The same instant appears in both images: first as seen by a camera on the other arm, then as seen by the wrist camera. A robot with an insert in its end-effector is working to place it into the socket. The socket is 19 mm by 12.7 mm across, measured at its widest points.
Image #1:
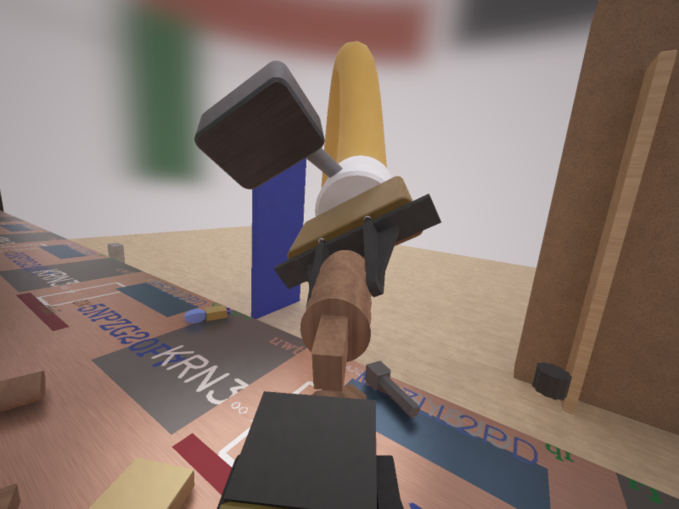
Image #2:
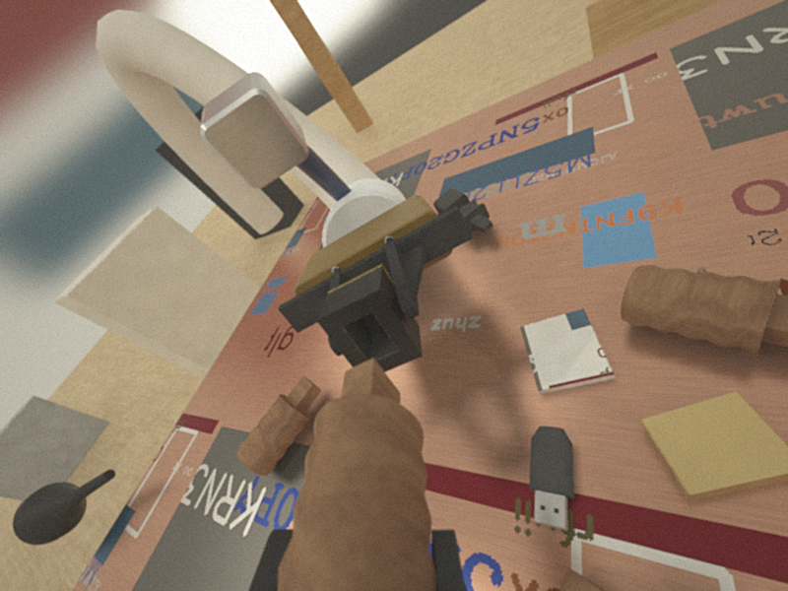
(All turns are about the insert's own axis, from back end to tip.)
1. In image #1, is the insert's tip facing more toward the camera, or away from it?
toward
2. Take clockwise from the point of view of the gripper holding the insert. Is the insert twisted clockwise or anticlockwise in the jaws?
anticlockwise
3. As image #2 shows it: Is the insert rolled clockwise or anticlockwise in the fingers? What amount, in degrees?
anticlockwise, 29°
